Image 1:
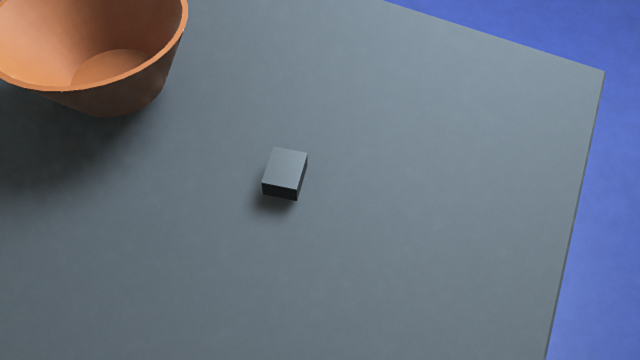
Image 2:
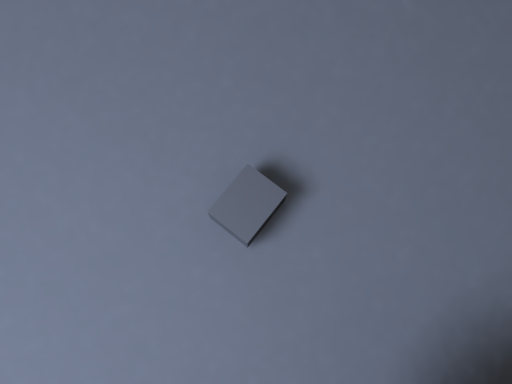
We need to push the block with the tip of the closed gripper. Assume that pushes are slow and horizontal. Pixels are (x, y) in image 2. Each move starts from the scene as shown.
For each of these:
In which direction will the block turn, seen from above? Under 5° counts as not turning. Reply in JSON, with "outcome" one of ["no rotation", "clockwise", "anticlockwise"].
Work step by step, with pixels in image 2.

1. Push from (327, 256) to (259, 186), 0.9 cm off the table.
Center of mass: (247, 206)
Looking along the push, its line passes 0.9 cm right of the center of mass.
Pushing on the right turns it counterclockwise.
Answer: {"outcome": "anticlockwise"}

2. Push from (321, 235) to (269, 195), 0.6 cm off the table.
Center of mass: (247, 206)
Looking along the push, its line passes 1.0 cm right of the center of mass.
Pushing on the right turns it counterclockwise.
Answer: {"outcome": "anticlockwise"}

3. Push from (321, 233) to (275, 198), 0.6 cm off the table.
Center of mass: (247, 206)
Looking along the push, its line passes 1.0 cm right of the center of mass.
Pushing on the right turns it counterclockwise.
Answer: {"outcome": "anticlockwise"}

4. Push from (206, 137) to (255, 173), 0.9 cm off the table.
Center of mass: (247, 206)
Looking along the push, its line passes 1.3 cm left of the center of mass.
Pushing on the left turns it clockwise.
Answer: {"outcome": "clockwise"}

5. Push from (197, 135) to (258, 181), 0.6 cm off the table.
Center of mass: (247, 206)
Looking along the push, its line passes 1.1 cm left of the center of mass.
Pushing on the left turns it clockwise.
Answer: {"outcome": "clockwise"}

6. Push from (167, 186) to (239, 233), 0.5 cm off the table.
Center of mass: (247, 206)
Looking along the push, its line passes 1.1 cm right of the center of mass.
Pushing on the right turns it counterclockwise.
Answer: {"outcome": "anticlockwise"}
